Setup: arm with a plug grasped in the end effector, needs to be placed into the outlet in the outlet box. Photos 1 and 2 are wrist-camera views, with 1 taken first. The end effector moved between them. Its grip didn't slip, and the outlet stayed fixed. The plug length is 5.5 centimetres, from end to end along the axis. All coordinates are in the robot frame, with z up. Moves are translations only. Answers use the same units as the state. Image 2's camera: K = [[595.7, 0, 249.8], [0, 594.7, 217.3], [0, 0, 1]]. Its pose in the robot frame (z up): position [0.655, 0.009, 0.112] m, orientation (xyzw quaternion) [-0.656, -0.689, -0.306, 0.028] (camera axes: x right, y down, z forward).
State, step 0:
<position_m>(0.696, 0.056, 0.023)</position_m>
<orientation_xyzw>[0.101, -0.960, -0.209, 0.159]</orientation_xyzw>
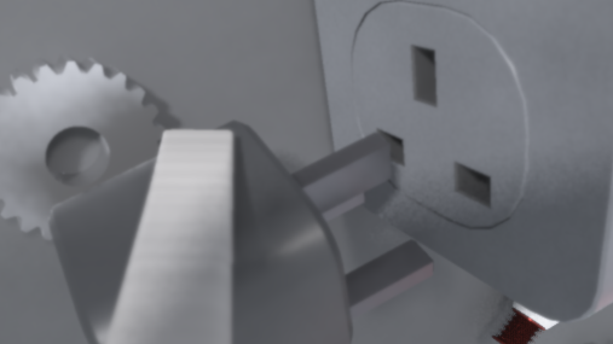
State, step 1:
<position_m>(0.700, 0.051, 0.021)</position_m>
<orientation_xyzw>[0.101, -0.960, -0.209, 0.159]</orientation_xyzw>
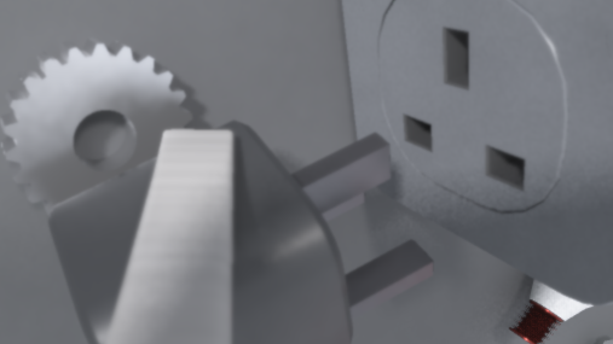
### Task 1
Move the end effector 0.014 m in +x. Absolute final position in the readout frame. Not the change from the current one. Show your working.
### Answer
Now at (0.700, 0.051, 0.021)
Move by (0.014, 0.000, 0.000)
x: 0.700 + 0.014 = 0.714
y: 0.051 + 0.000 = 0.051
z: 0.021 + 0.000 = 0.021
Final answer: (0.714, 0.051, 0.021)
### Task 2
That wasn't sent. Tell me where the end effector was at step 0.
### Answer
(0.696, 0.056, 0.023)
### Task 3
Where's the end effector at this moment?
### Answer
(0.700, 0.051, 0.021)
